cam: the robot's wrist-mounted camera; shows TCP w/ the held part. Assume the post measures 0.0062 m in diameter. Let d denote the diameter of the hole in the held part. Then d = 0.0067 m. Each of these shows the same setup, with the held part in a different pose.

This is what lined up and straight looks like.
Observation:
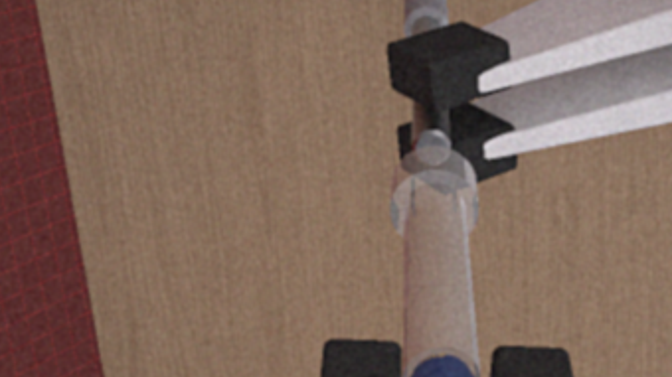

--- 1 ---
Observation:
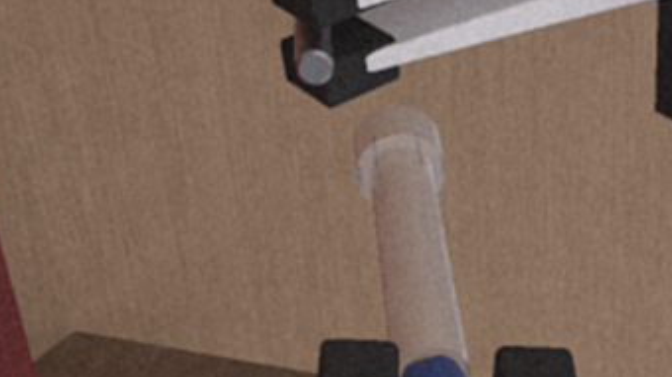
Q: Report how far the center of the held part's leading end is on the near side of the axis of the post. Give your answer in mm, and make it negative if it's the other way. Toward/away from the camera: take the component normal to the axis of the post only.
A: +1.1
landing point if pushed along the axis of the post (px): [382, 56]
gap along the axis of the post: 27.0 mm

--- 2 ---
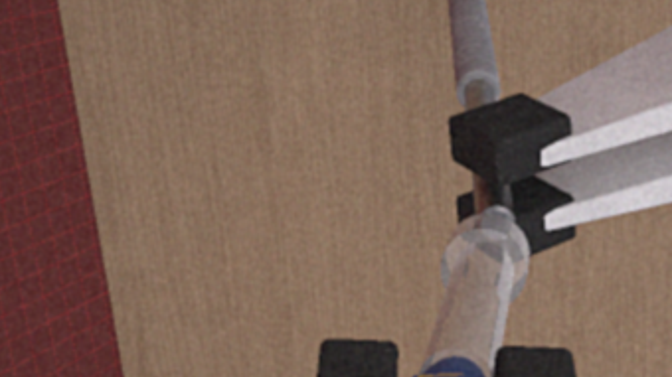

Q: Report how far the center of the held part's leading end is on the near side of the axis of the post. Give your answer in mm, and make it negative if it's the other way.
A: +0.3
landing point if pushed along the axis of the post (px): [484, 225]
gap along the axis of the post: 9.5 mm

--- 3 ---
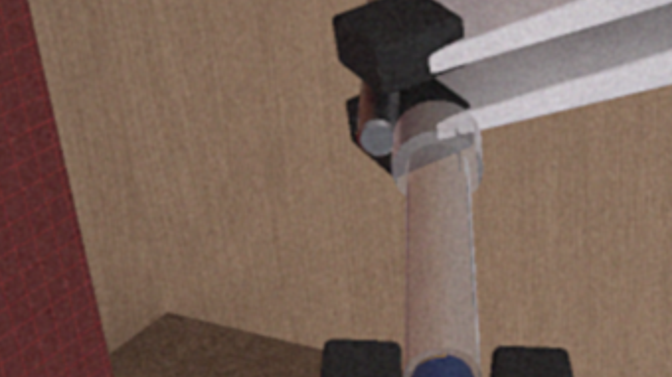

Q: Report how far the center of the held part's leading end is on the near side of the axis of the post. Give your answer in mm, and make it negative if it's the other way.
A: +2.5
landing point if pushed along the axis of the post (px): [436, 126]
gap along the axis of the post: 3.4 mm

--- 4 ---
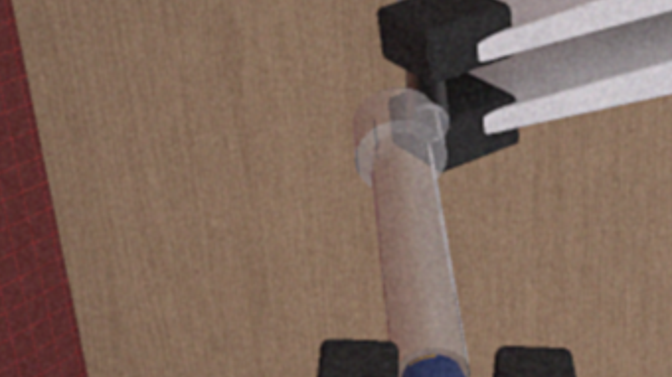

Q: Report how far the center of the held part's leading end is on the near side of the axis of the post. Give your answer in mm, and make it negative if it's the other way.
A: +0.8
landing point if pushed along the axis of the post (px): [396, 121]
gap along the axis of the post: 1.2 mm

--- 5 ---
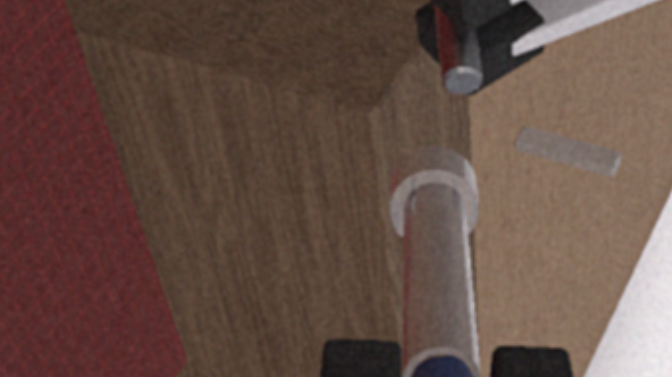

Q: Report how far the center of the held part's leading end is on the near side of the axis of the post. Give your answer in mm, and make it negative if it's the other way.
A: -6.2
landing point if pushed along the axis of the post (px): [426, 112]
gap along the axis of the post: 13.7 mm

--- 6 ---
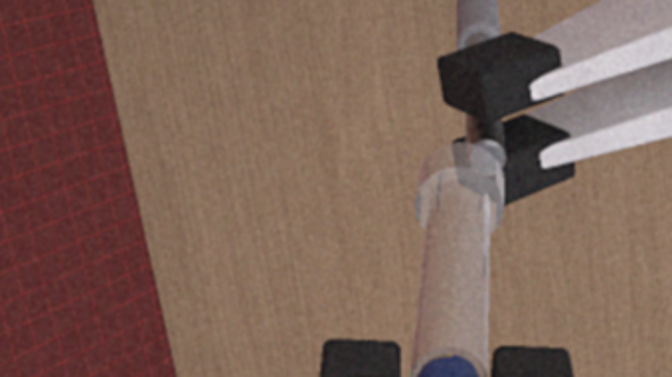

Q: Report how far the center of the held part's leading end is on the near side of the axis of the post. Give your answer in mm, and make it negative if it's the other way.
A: +0.9
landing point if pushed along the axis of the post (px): [460, 155]
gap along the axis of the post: 9.9 mm
